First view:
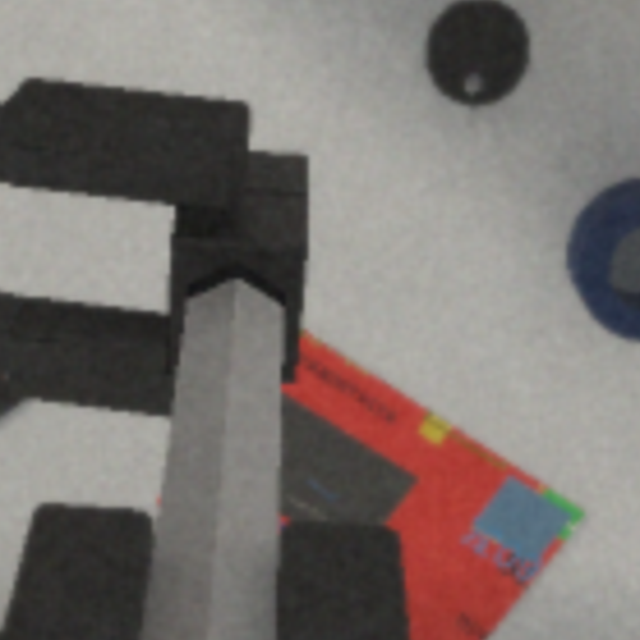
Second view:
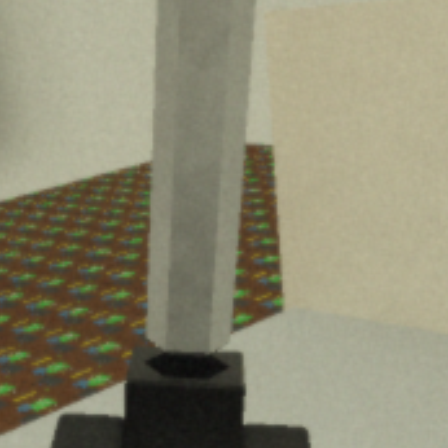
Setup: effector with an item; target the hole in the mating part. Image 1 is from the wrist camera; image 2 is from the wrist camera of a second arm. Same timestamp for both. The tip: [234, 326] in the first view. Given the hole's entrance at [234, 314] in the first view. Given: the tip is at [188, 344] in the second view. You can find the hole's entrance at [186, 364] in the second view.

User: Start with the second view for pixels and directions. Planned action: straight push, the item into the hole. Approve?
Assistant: Yes. It's lined up and straight, so push it straight in.
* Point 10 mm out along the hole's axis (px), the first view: [231, 363]
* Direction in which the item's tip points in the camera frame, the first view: [0.03, -0.58, 0.82]
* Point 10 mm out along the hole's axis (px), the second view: [191, 279]
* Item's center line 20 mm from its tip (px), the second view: [197, 161]
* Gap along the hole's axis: 2.4 mm
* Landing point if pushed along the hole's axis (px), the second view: [186, 364]
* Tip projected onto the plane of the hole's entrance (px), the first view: [234, 314]
